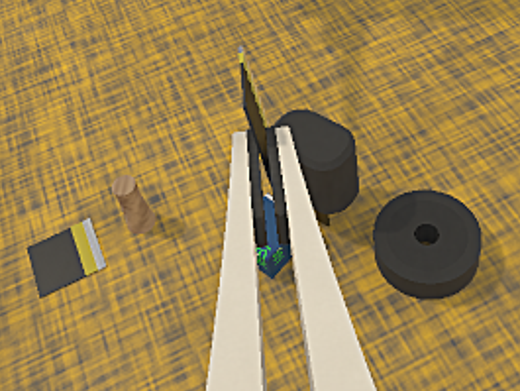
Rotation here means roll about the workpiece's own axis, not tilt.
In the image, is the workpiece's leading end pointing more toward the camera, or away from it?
away
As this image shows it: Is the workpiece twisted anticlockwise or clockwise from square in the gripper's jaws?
anticlockwise
